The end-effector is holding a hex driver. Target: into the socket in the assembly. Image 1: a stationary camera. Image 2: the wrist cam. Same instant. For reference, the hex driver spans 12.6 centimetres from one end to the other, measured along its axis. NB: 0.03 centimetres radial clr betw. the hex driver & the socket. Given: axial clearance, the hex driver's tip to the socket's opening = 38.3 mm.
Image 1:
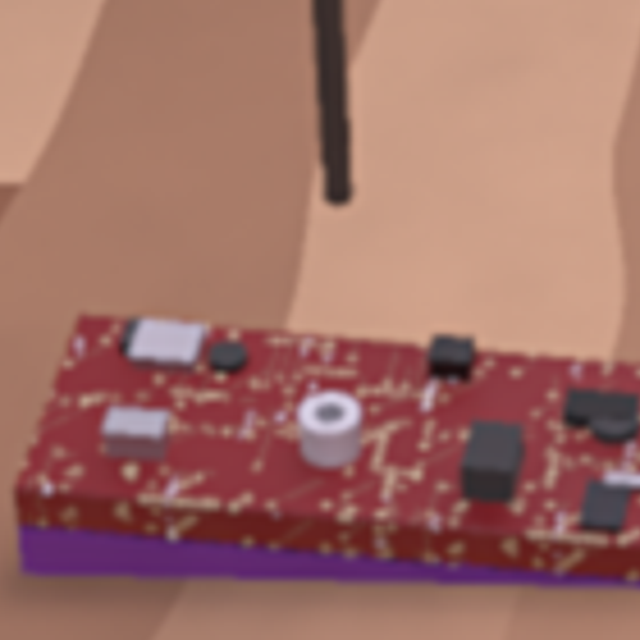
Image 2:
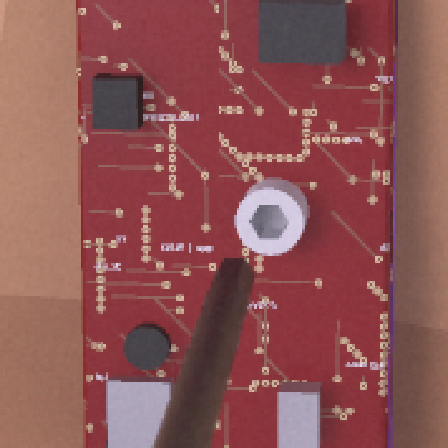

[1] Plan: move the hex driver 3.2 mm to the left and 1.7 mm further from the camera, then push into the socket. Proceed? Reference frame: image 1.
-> Not yet. Swing the hex driver's rear end 4° further from the camera, pivoting on its tip. Twist it 3° clockwise, as seen from its rear end. Then make that move, and slide it straight in.
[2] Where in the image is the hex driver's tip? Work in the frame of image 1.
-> [338, 198]
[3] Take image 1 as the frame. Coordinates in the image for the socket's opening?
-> [329, 413]
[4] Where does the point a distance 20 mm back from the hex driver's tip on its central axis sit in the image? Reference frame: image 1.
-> [332, 81]
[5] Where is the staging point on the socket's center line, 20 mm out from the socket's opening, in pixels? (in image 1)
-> [321, 300]
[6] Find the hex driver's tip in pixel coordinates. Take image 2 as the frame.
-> [235, 274]
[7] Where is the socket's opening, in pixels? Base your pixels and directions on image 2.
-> [269, 222]
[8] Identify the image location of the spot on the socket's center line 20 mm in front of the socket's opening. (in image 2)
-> [248, 263]
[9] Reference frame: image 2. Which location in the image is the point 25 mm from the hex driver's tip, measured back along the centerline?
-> [215, 338]
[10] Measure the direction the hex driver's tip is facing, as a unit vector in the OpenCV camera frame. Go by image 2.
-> [-0.05, -0.21, 0.98]
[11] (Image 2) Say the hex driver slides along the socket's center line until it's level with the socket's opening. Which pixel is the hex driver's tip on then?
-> [276, 194]
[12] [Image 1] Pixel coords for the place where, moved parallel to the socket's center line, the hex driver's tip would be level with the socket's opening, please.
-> [353, 419]
